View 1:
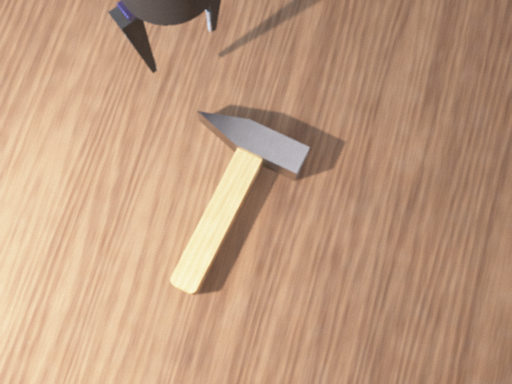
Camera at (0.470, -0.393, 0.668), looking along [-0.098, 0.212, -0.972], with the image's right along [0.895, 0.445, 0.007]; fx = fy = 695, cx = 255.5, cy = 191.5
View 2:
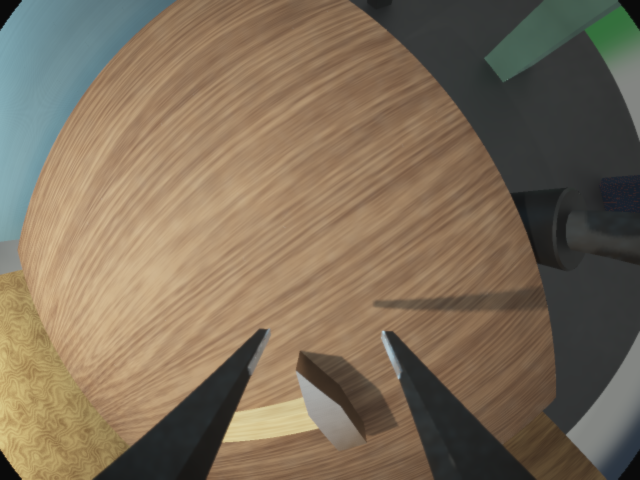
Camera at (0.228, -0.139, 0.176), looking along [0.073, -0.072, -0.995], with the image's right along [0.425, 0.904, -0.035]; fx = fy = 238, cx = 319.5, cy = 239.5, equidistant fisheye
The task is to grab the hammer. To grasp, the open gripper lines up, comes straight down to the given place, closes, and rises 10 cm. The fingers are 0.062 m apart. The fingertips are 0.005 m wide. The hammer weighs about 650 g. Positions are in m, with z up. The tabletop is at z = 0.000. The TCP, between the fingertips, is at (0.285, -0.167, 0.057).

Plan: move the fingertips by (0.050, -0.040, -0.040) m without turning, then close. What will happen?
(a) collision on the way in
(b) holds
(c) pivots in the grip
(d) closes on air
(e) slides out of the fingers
c

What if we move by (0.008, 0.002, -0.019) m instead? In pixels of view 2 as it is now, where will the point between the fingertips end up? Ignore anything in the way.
(334, 330)

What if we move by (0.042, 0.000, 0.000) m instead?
(354, 386)

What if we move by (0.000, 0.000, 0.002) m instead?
(326, 336)

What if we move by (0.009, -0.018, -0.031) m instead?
(308, 333)

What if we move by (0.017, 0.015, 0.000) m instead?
(363, 348)

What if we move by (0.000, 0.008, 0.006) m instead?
(339, 334)

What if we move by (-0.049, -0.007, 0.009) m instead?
(269, 264)

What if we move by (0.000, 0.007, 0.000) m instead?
(337, 330)
